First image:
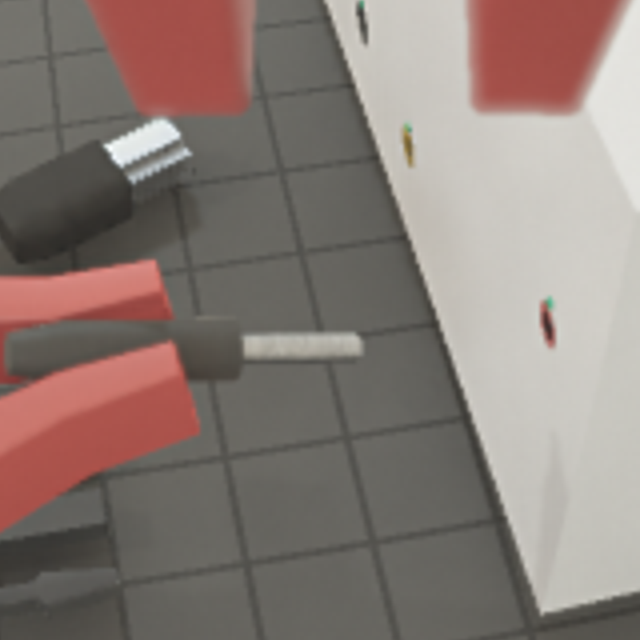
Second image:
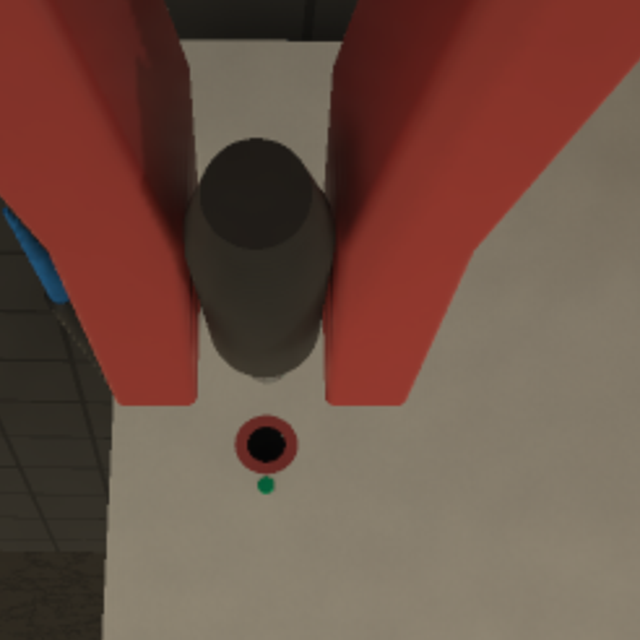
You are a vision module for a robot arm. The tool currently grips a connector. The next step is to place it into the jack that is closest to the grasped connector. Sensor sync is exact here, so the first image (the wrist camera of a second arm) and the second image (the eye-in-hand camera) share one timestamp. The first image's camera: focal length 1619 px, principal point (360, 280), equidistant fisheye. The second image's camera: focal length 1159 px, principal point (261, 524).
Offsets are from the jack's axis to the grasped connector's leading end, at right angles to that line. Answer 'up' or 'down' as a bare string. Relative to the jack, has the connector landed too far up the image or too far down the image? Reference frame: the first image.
up
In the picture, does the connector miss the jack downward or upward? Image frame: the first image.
It misses upward in the picture.
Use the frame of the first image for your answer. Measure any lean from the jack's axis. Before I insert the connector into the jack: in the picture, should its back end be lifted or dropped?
Dropped
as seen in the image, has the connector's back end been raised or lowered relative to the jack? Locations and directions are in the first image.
it's been raised.
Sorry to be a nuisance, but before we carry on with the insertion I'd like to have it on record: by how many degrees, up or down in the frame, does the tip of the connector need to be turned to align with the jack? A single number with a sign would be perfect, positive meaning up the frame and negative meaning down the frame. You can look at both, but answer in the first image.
+9°
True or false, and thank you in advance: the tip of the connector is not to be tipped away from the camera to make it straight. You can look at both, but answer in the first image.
True
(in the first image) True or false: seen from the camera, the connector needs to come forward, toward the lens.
False
